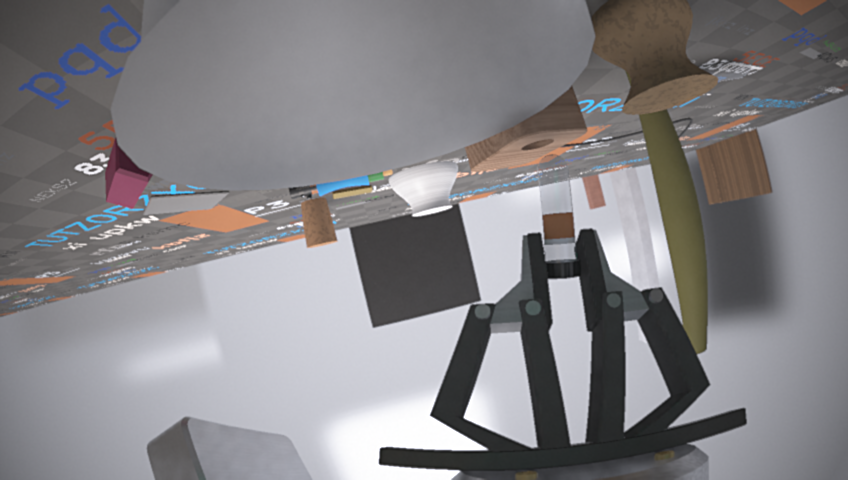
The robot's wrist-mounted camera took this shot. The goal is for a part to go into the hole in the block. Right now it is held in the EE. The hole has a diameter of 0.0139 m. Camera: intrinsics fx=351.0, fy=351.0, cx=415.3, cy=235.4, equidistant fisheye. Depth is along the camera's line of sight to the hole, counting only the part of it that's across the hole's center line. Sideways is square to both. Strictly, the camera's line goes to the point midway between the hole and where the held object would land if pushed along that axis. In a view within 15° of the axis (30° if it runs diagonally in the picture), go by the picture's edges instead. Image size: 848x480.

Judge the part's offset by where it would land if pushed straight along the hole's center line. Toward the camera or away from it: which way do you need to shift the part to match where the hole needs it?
Away

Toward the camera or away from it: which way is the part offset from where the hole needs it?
Toward

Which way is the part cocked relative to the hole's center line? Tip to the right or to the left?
right

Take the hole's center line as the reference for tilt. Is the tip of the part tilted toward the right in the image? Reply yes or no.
yes

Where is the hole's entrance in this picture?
(537, 144)

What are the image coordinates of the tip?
(551, 154)

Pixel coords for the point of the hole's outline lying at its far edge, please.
(538, 148)

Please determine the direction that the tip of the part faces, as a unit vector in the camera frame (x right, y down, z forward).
[-0.07, -1.00, 0.02]

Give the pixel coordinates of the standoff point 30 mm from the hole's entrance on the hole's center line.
(557, 218)

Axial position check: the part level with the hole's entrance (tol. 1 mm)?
no

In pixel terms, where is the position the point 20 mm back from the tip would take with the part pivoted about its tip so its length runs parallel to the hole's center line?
(565, 210)

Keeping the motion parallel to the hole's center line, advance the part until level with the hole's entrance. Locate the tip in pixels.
(544, 134)
